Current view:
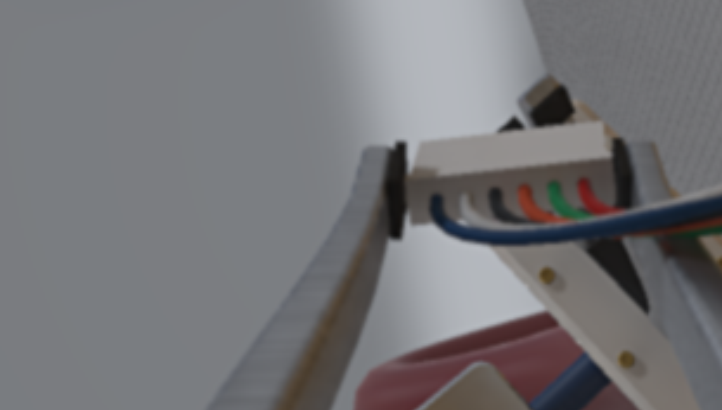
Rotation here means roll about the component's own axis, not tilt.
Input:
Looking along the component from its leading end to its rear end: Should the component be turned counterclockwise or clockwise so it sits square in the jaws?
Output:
counterclockwise
